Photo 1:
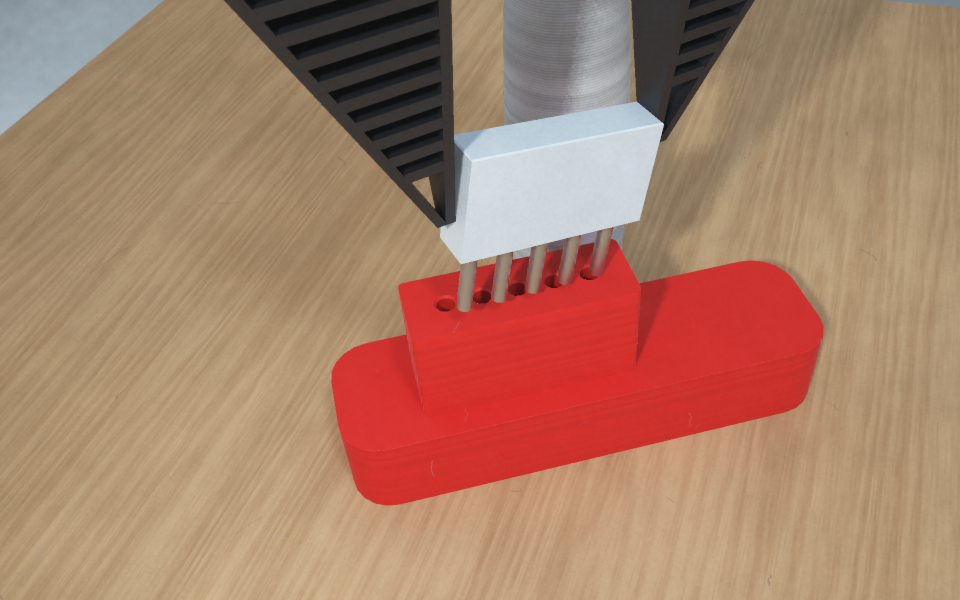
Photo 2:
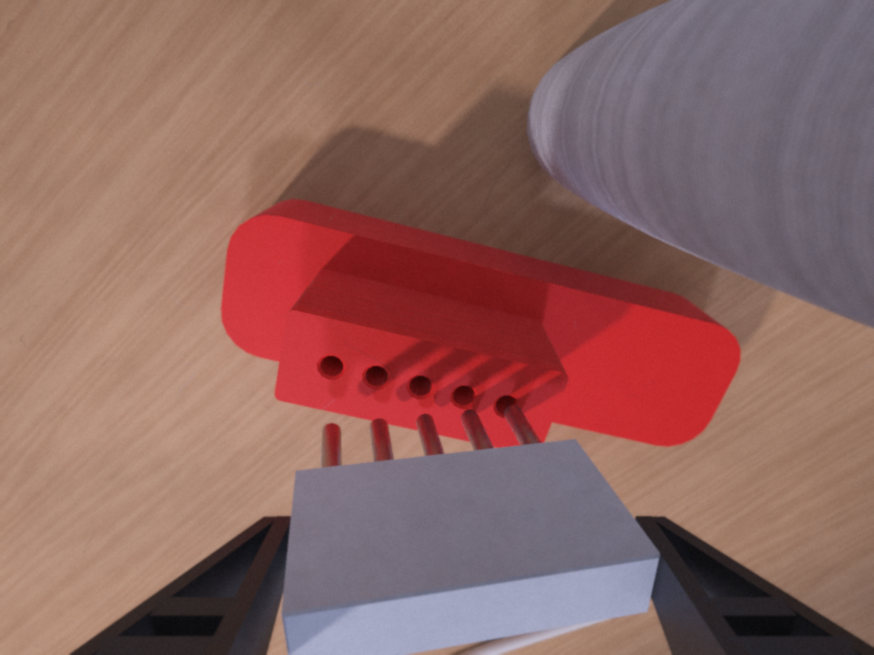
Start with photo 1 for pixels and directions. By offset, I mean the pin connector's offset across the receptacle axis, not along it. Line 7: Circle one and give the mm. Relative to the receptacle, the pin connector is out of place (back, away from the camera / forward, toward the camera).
Forward, toward the camera, 4.0 mm
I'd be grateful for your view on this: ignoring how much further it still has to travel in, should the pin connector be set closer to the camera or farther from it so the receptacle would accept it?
farther
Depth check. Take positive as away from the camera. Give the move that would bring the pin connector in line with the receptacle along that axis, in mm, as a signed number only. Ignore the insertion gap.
+4.0
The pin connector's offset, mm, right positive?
3.0 mm
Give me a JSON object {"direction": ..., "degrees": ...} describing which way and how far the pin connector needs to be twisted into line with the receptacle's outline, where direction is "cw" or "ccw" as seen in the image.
{"direction": "cw", "degrees": 14}
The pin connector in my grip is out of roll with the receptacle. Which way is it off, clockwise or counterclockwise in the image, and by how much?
Counterclockwise, by 14°.
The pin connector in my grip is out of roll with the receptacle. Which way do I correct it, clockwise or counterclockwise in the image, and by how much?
Clockwise, by 14°.
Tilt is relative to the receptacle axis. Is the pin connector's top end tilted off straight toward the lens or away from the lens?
Away from the lens, 4 degrees.
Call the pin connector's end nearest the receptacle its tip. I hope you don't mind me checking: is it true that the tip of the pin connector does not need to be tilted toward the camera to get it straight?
Yes
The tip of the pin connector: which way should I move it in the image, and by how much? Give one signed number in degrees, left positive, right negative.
-10°
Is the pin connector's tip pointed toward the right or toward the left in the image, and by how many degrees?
Toward the left, 10°
